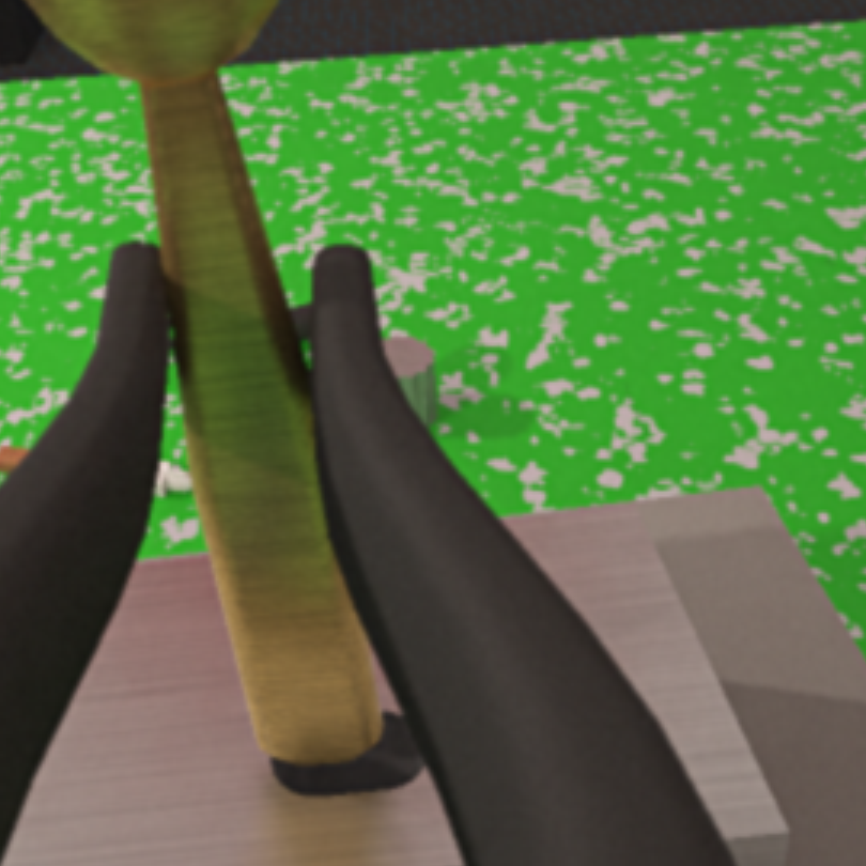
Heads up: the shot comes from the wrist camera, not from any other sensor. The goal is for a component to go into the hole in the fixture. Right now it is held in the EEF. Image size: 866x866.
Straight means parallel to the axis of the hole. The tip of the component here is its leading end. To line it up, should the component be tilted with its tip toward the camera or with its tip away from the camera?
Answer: Tilt it 2° with its tip toward the camera.
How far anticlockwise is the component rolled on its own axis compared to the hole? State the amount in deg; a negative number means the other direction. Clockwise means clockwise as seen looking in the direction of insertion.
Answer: -4
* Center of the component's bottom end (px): (322, 747)
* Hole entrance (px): (348, 753)
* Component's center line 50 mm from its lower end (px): (262, 468)
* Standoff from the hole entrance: 1.2 mm
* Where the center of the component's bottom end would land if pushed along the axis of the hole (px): (323, 753)
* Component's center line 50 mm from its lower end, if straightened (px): (284, 456)
